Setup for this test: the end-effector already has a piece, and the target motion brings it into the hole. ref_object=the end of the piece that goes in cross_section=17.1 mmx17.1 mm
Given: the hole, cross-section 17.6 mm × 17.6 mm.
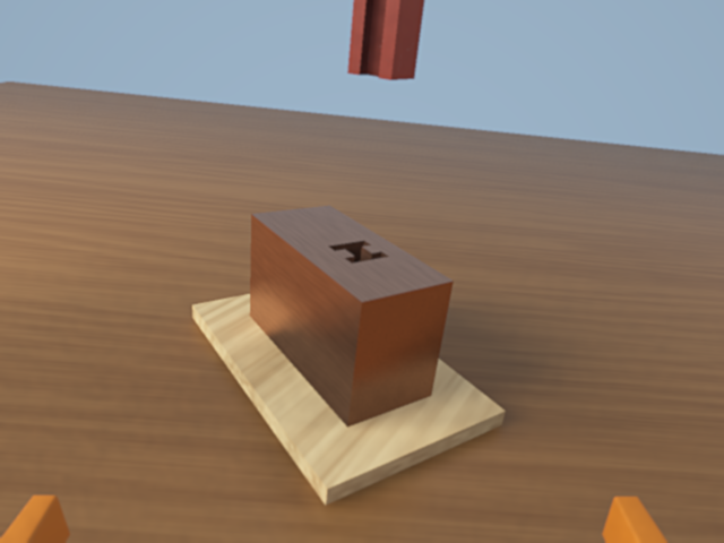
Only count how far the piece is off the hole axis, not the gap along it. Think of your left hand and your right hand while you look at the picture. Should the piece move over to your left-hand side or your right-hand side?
It should move over to the left-hand side.
